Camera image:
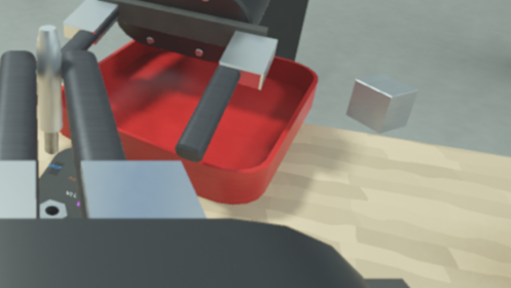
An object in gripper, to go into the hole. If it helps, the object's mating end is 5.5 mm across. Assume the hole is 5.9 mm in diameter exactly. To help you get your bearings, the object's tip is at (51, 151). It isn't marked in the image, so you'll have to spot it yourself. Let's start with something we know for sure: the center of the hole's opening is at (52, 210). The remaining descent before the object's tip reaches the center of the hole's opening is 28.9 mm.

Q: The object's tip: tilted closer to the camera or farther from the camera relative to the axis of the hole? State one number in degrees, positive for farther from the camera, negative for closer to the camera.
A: -2
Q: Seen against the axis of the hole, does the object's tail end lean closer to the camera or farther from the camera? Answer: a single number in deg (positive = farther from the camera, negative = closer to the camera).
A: 2
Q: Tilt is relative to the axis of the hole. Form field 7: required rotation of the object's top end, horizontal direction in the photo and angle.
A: Right, 2°
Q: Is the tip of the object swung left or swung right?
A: It's swung right.
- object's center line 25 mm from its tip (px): (49, 92)
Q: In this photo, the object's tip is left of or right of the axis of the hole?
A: left
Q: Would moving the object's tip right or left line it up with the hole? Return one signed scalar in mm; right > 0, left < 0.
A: 0.7
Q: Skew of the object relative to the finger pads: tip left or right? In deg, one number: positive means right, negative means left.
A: 2
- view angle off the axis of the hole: 48°
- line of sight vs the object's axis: 57°
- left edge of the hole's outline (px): (44, 210)
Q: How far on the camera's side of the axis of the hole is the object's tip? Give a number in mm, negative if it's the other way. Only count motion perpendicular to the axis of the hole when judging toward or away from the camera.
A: 0.3
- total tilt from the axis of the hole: 3°
